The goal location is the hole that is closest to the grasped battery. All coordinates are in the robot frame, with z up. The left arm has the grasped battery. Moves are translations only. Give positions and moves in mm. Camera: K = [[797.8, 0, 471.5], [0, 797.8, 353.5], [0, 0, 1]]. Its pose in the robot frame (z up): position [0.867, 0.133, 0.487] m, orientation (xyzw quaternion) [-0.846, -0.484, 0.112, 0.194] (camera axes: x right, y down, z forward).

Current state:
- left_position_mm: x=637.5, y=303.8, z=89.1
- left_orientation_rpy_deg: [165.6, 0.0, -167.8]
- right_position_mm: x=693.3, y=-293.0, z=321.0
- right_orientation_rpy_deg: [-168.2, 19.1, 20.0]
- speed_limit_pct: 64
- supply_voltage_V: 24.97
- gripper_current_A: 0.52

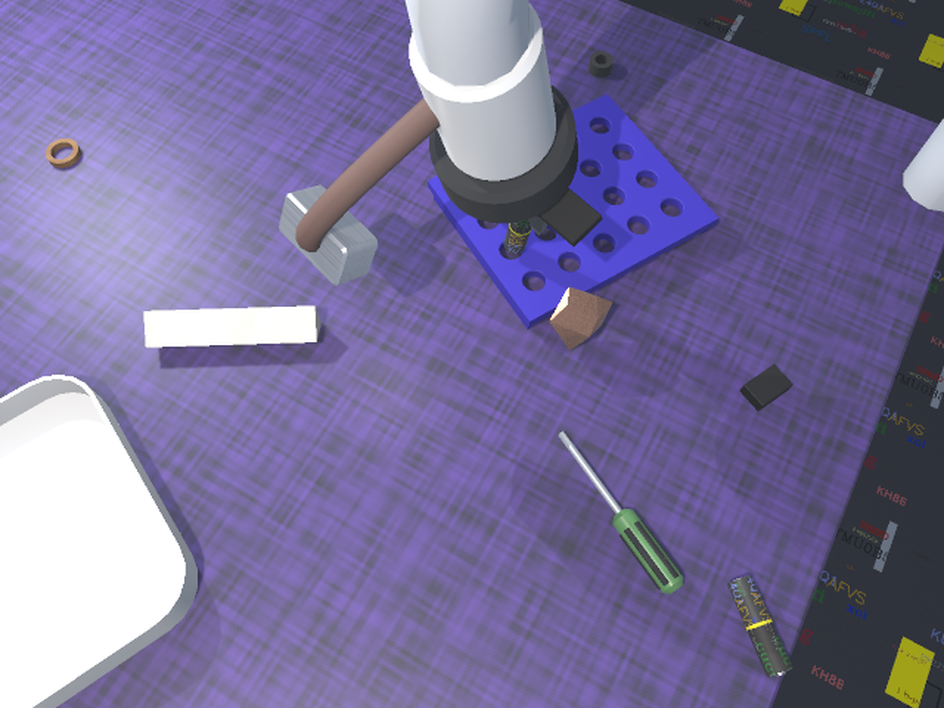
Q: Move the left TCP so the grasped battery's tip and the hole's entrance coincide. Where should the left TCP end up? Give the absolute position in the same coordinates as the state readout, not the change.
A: x=635.9, y=302.4, z=81.8
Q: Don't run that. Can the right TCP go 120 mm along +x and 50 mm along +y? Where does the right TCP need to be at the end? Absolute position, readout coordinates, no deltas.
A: x=813.3, y=-243.0, z=321.0
